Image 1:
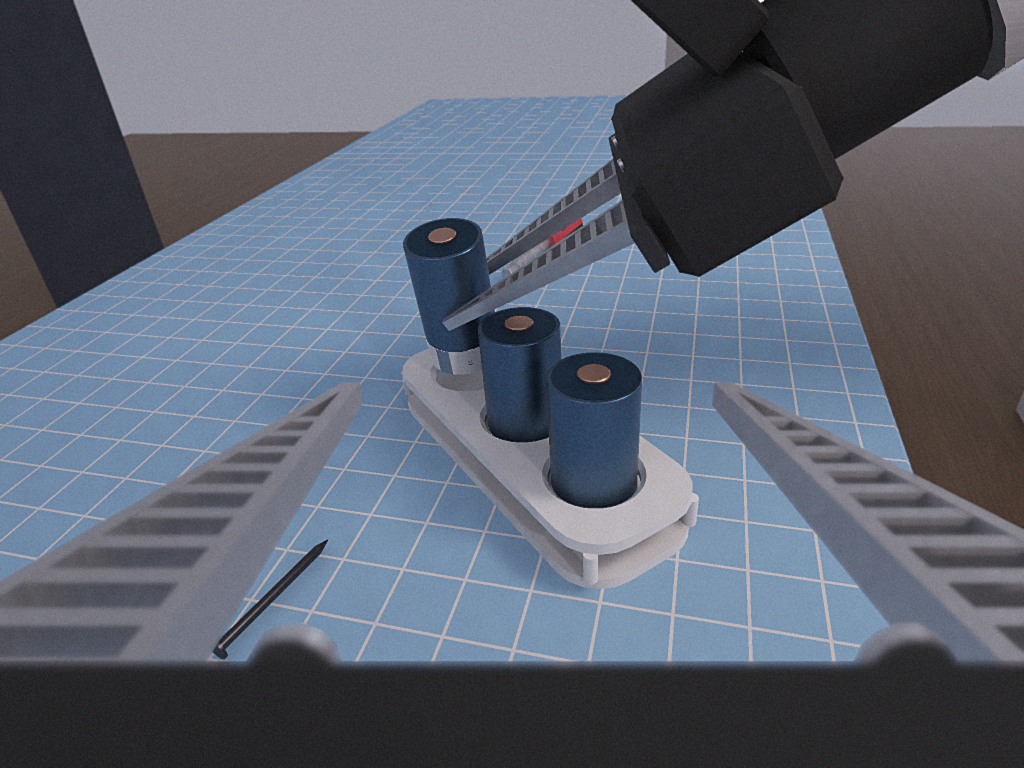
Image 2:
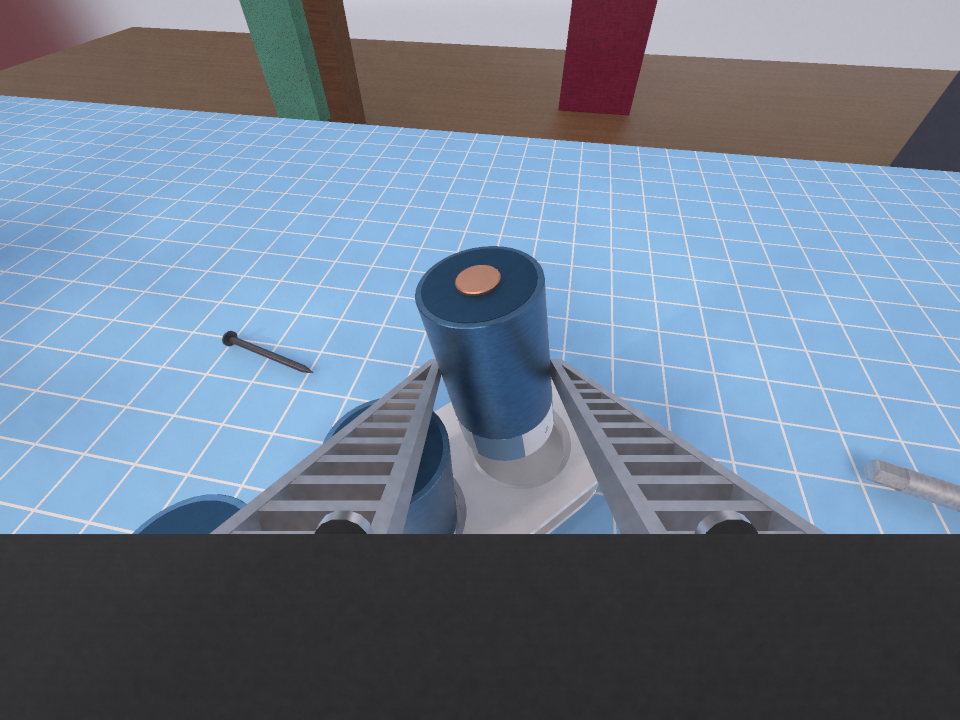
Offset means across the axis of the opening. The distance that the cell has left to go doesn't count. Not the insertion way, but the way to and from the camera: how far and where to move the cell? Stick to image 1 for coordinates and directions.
4.7 mm farther from the camera
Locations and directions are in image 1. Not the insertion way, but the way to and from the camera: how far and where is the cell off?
4.7 mm too close to the camera
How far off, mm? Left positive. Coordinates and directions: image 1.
1.5 mm
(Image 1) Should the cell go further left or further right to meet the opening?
right
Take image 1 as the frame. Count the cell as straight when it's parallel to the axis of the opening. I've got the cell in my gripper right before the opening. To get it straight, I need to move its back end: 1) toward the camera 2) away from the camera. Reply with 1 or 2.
2
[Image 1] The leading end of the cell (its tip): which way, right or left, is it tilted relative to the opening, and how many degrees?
Right, 4°
